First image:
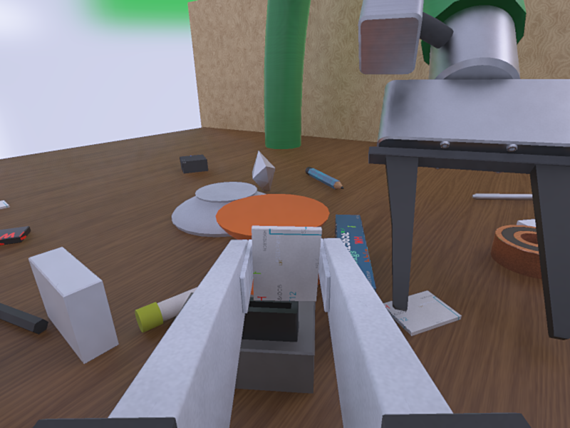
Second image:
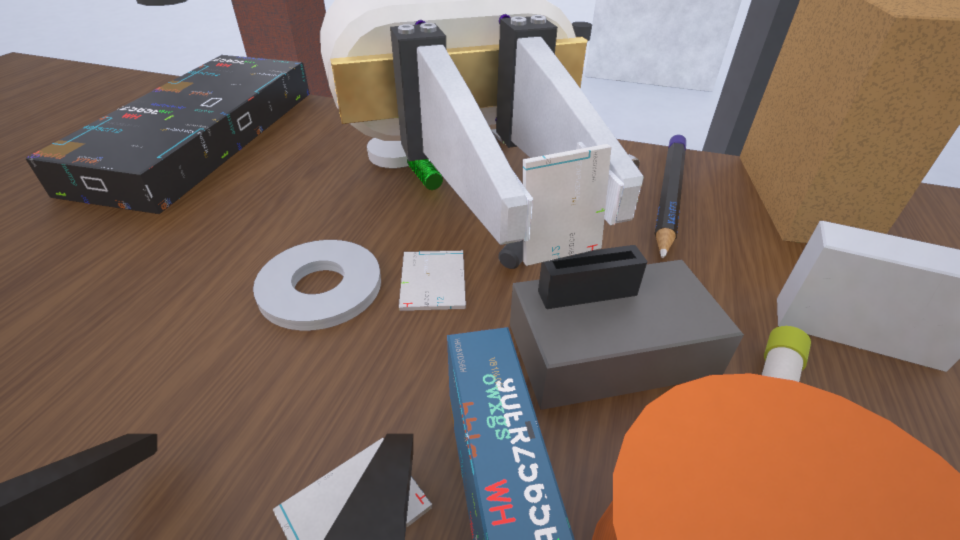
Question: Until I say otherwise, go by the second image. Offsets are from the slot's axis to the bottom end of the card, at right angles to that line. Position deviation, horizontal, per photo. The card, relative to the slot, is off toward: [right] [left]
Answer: Left
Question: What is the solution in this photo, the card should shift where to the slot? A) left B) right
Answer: B
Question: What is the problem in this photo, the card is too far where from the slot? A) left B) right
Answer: A
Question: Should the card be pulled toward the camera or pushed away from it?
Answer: pushed
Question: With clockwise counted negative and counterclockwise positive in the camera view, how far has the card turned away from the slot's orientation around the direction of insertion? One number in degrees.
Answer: +5°
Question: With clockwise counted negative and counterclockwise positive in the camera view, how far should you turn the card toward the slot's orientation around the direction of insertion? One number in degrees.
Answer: -5°
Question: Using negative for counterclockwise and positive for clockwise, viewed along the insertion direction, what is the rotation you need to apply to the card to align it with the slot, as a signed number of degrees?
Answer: +5°
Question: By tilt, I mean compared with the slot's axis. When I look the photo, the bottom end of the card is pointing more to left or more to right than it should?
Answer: right
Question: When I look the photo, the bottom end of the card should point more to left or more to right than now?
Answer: left
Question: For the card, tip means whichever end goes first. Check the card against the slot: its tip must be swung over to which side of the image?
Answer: Left
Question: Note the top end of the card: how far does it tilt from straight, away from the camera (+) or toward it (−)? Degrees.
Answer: 4°
